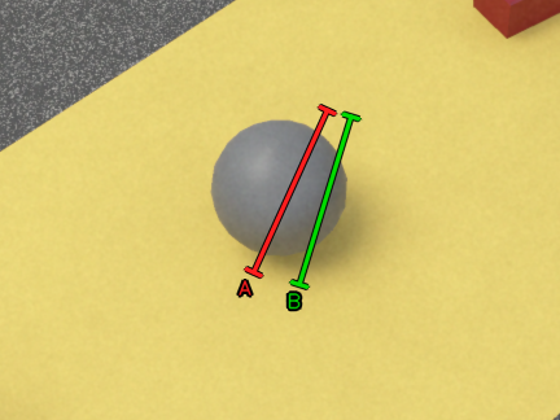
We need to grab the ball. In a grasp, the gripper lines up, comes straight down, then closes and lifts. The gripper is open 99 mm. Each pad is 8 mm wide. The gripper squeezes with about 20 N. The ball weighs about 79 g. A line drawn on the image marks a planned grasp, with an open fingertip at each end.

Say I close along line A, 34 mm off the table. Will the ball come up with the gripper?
Yes
